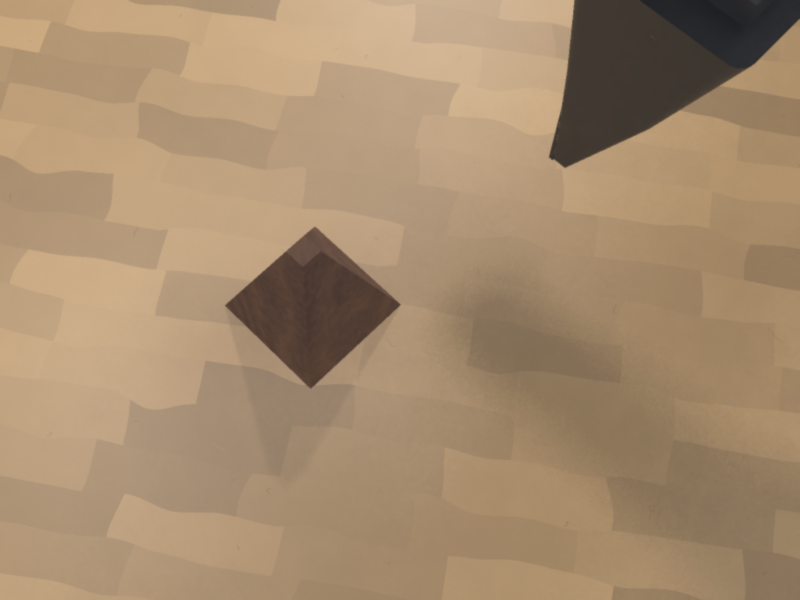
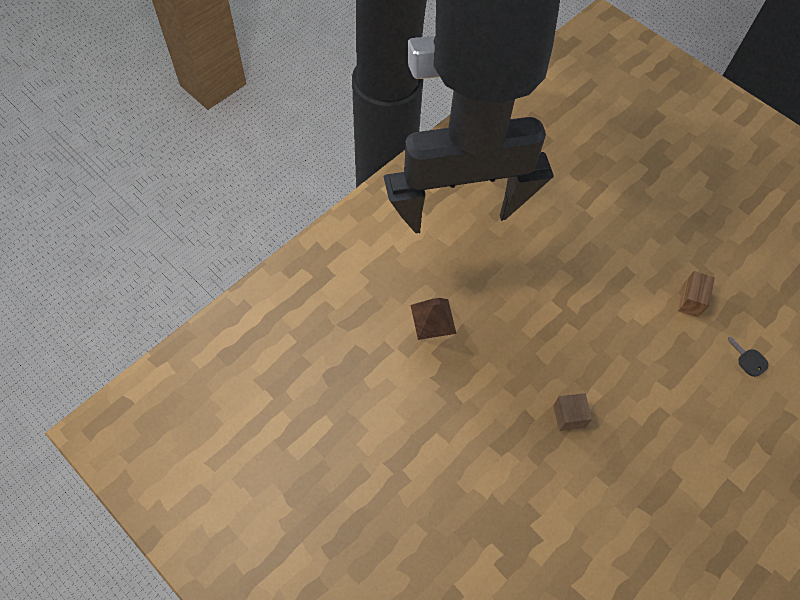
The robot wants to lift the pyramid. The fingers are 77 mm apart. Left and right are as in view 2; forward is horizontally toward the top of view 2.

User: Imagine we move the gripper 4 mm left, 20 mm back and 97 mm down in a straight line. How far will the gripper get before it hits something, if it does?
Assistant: All the way
